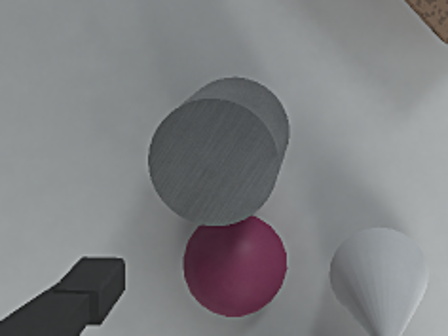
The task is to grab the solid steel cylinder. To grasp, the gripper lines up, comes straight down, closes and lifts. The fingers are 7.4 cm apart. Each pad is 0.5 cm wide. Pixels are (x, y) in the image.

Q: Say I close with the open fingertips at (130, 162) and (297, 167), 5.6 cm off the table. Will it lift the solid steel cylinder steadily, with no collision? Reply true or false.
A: true
